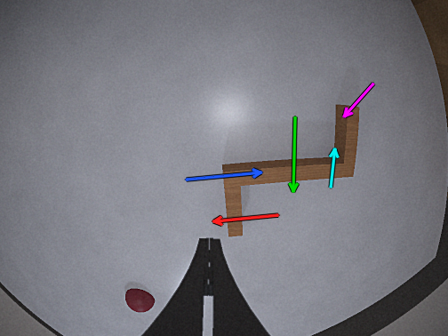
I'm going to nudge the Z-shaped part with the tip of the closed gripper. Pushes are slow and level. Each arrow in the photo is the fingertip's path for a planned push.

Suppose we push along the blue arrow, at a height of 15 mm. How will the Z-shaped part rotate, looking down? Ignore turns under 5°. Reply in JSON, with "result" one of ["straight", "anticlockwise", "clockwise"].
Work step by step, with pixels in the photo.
The push goes from [186, 179] to [260, 172].
In the photo, it goes mostly right.
The center of mass is at [292, 169].
The push's line passes through the center of mass.
Pushing right, through the center of mass, slides it with almost no turn.
Answer: {"result": "straight"}
